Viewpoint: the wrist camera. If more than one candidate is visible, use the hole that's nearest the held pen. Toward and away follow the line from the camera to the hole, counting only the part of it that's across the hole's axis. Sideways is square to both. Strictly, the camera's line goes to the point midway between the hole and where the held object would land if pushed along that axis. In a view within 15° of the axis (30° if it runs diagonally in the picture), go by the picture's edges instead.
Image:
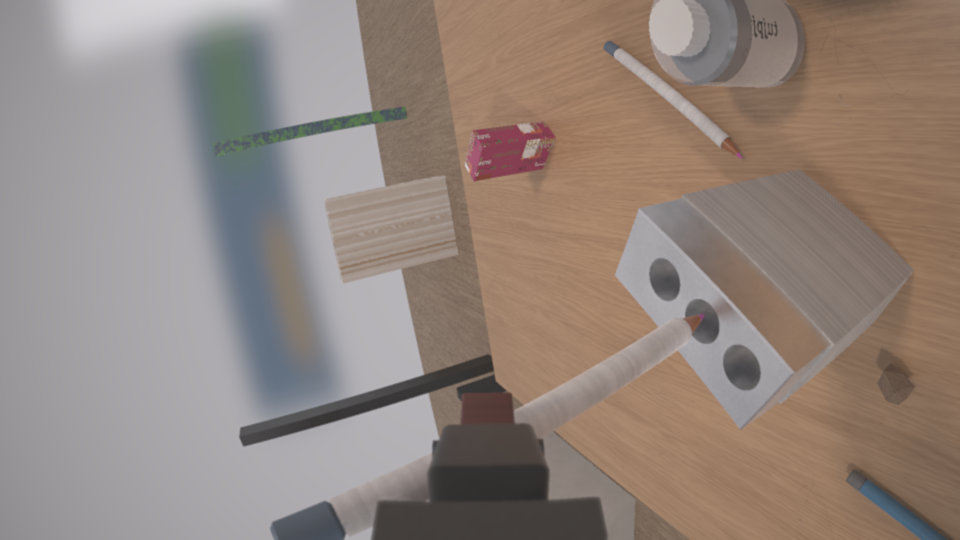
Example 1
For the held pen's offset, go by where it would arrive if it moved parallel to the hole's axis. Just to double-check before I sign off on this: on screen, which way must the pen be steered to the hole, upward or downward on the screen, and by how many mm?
Downward, 1.8 mm
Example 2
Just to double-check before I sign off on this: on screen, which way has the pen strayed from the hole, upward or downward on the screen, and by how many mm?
Upward, 1.8 mm
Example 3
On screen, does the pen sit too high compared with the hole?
Yes
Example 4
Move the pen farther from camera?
Yes
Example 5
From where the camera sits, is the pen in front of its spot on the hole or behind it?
in front
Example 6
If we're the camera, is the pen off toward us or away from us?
toward us
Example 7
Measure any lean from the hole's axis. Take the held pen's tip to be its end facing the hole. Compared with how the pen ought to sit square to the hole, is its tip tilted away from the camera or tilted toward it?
Away from the camera
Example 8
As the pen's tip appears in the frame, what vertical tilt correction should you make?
Tip tilted down
